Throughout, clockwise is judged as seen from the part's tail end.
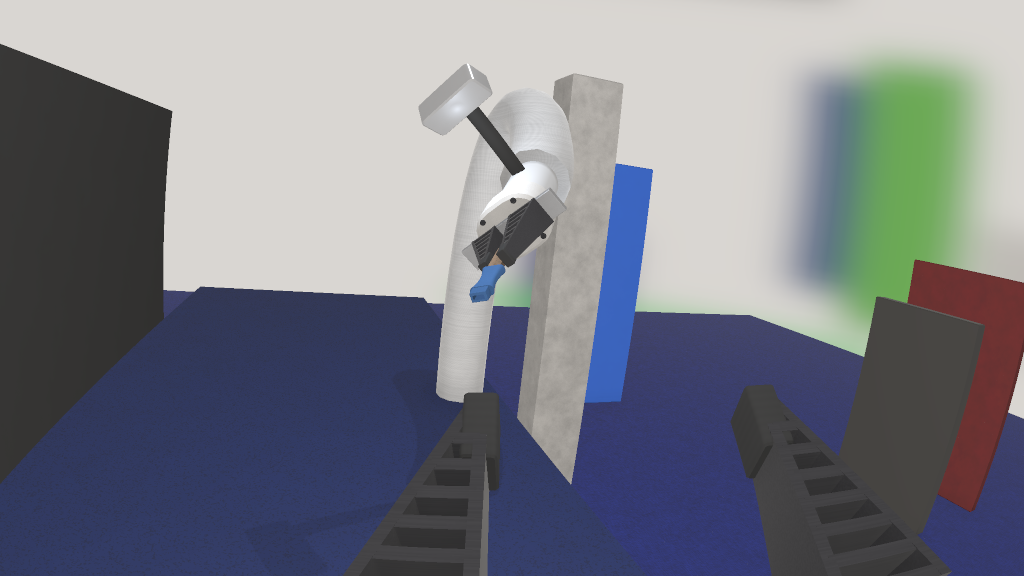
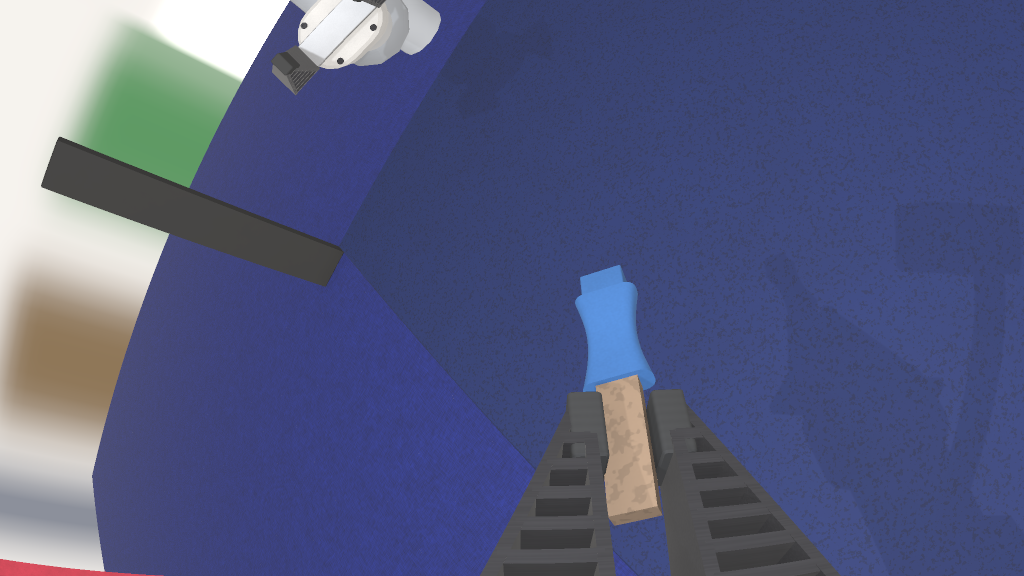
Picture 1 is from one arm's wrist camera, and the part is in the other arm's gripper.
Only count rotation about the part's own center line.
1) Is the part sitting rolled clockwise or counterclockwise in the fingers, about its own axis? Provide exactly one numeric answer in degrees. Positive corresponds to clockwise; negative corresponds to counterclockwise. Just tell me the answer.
-23.1
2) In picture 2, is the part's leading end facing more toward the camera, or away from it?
away
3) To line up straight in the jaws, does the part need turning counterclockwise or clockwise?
clockwise
